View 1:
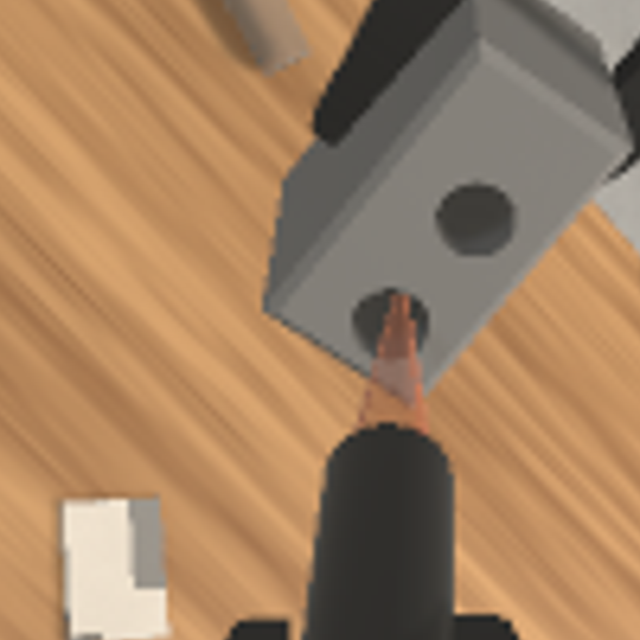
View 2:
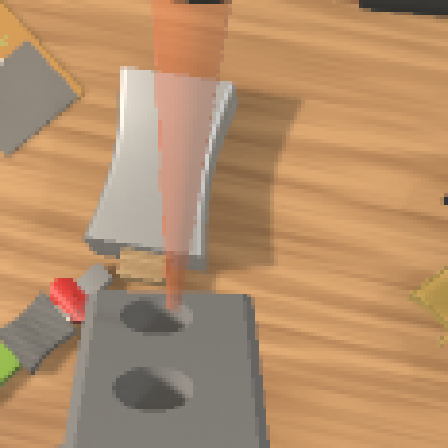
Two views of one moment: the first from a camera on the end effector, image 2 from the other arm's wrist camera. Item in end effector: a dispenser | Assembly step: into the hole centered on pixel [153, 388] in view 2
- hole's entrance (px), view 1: [476, 220]
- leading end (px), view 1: [400, 300]
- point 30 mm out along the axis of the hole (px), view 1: [486, 335]
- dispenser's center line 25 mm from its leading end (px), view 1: [393, 399]
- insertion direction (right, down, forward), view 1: [-0.05, -0.35, 0.93]
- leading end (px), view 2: [173, 308]
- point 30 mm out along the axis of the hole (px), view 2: [157, 155]
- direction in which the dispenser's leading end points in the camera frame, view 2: [-0.08, 0.89, 0.45]
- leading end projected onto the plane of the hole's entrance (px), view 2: [172, 336]
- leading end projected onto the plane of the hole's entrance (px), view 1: [400, 284]
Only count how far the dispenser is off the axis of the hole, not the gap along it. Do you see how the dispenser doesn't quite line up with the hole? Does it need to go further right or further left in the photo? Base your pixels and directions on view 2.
It needs to go further left.
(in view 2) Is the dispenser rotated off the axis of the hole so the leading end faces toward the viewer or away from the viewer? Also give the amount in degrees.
0°
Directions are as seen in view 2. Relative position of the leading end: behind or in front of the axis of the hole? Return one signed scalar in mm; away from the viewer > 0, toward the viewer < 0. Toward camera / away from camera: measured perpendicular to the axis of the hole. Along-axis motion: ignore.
+12.2
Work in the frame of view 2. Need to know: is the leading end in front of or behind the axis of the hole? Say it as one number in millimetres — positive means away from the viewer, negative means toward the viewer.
+12.2
